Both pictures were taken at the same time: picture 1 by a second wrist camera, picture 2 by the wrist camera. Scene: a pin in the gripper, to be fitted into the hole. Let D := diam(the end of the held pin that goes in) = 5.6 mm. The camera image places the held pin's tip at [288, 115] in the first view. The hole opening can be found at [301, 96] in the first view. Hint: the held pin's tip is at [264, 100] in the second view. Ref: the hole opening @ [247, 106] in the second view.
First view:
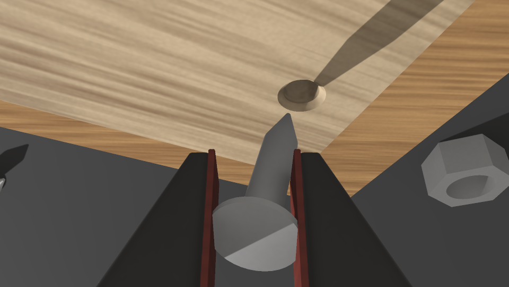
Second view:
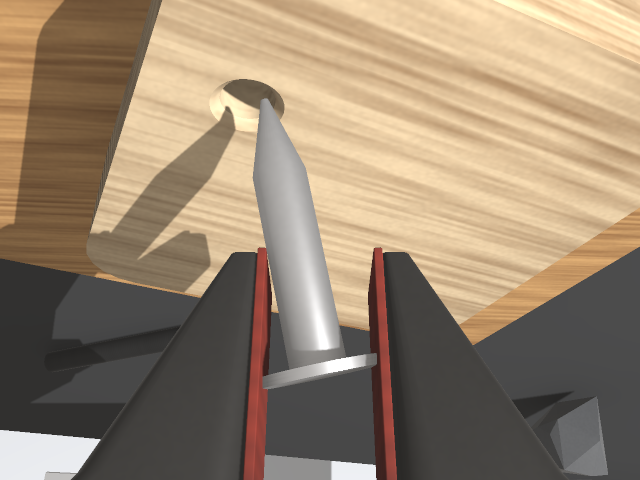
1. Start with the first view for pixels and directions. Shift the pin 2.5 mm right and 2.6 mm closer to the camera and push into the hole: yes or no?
No. Swing the pin's rear end 10° right and 19° farther from the camera, pivoting on its tip. Then make that move, and guide it straight in.
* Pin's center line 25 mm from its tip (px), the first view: [260, 215]
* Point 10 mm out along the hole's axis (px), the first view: [305, 143]
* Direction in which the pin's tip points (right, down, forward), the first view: [0.20, -0.58, 0.79]
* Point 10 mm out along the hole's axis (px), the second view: [241, 178]
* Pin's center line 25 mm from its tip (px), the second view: [311, 333]
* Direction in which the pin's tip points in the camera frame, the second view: [-0.20, -0.95, 0.23]
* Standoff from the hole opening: 1.8 mm
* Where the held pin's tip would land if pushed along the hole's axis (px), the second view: [265, 88]
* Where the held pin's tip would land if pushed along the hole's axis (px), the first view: [287, 107]

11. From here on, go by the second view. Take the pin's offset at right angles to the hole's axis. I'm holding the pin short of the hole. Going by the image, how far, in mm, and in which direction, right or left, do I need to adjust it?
1.8 mm, left

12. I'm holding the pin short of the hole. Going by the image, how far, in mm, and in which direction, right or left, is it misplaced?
1.8 mm, right
